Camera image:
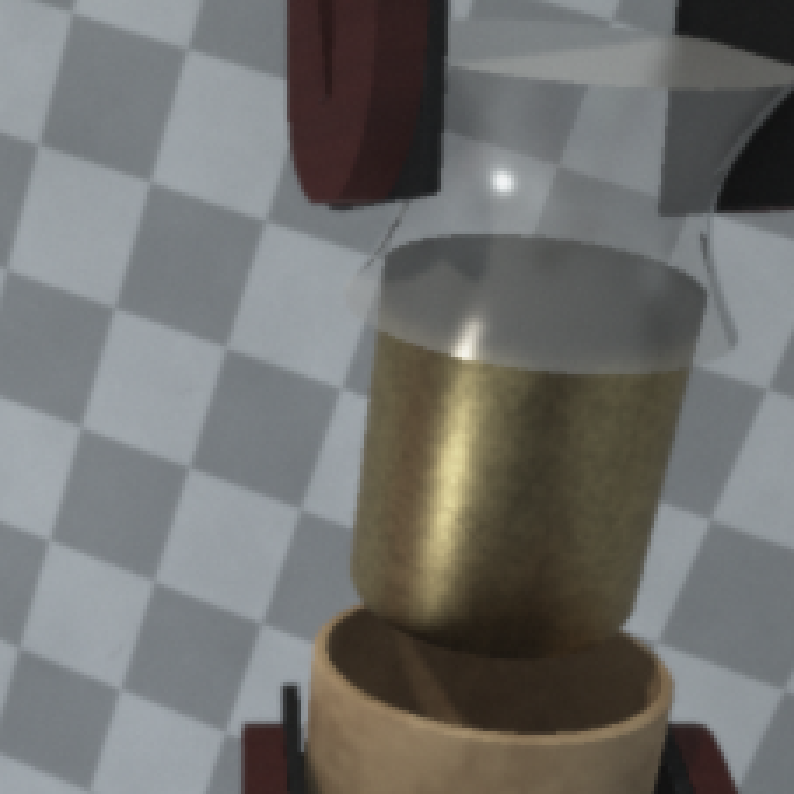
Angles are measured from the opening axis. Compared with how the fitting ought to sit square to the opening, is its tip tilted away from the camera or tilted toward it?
Away from the camera
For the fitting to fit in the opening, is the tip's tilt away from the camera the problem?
Yes
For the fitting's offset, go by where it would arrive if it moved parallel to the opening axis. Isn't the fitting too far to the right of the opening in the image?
No
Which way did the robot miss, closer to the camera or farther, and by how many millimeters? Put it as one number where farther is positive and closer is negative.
+7.2 mm
